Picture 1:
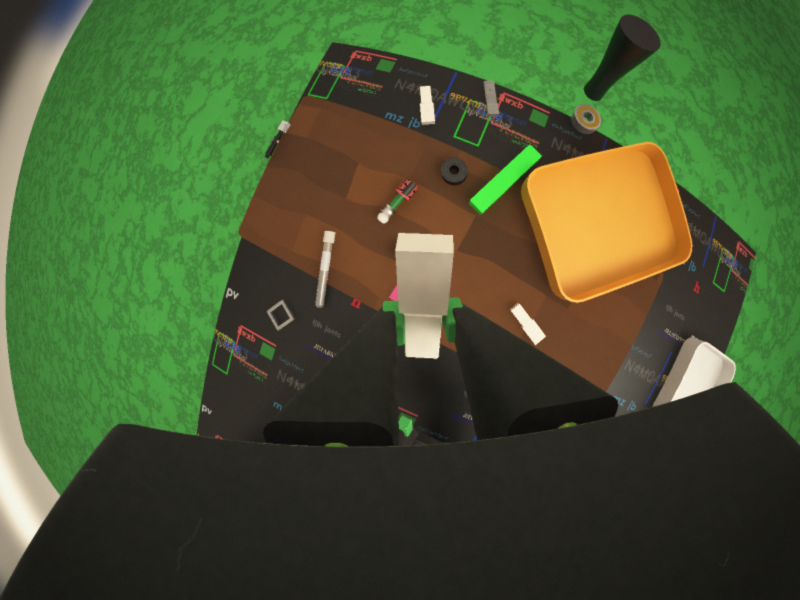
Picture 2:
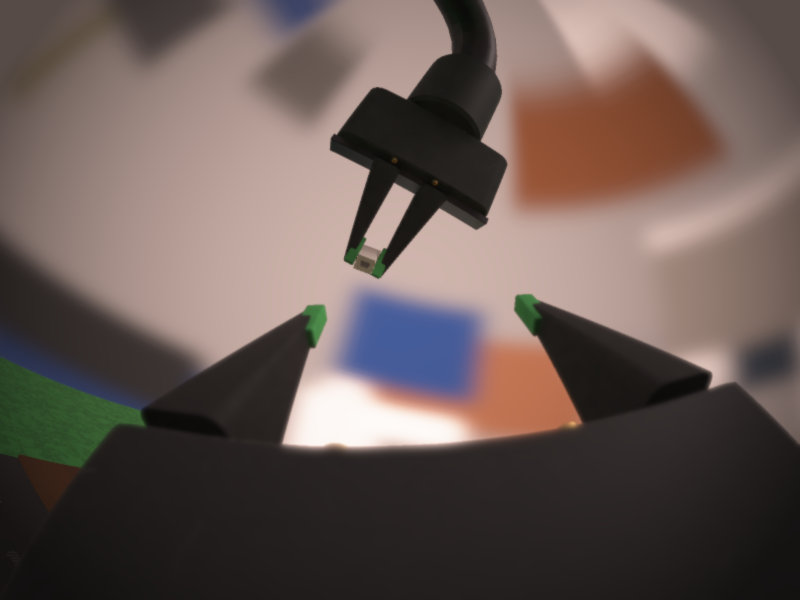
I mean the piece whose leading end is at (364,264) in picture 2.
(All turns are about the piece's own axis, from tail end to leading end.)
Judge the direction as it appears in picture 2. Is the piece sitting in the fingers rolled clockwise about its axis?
no
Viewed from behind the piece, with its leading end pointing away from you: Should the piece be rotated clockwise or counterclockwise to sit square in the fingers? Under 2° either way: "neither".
counterclockwise
